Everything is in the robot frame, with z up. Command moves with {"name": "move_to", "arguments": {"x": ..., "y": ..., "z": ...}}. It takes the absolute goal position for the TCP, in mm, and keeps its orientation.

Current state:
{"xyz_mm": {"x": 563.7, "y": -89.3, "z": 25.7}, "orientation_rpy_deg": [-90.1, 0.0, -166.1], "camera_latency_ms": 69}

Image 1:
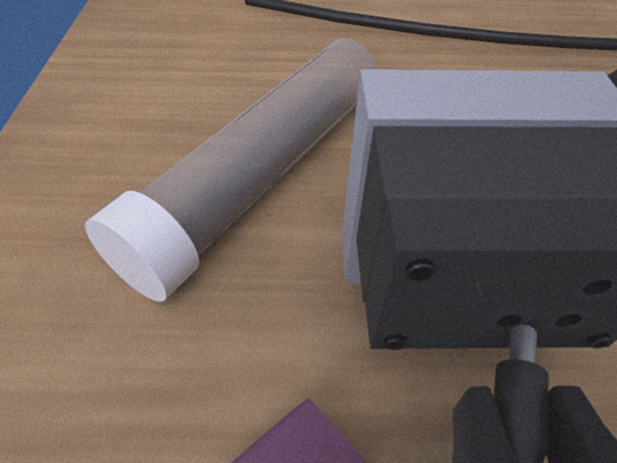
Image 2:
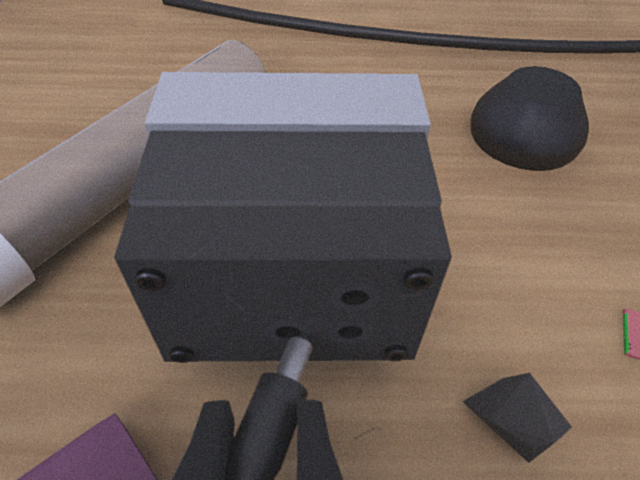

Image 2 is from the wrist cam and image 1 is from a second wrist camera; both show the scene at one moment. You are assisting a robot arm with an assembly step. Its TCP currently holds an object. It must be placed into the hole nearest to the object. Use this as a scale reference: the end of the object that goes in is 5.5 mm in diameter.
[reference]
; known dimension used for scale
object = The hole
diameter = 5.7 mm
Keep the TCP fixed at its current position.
{"name": "move_to", "arguments": {"x": 563.7, "y": -89.3, "z": 25.7}}
